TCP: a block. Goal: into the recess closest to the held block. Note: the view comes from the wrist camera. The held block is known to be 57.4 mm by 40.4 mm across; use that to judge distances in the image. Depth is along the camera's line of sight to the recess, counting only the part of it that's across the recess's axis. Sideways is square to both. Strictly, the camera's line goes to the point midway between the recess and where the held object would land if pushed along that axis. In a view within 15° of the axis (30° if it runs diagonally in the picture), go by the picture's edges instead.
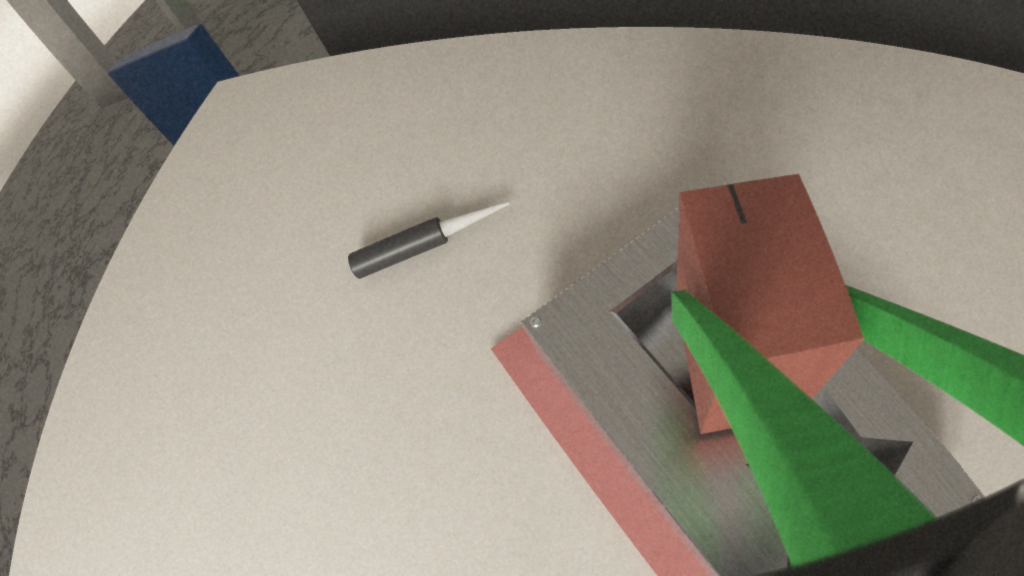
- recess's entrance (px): (700,330)
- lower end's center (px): (735,358)
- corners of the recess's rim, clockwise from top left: (615,311), (691,253), (786,349), (708,417)
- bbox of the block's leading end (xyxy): [675, 289, 796, 434]
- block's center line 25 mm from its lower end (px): (744,333)
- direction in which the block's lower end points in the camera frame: [0.24, 0.48, 0.84]
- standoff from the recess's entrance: 7.8 mm
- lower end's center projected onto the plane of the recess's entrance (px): (732,364)
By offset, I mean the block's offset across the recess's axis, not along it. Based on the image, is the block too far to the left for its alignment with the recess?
No
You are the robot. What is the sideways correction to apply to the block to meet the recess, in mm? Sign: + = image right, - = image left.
-17.7 mm
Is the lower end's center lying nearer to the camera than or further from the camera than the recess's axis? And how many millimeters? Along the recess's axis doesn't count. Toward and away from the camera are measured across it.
11.0 mm nearer
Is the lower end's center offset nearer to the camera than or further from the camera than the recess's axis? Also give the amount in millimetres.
11.0 mm nearer
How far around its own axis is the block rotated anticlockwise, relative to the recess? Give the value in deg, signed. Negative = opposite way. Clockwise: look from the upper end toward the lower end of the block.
-30.0
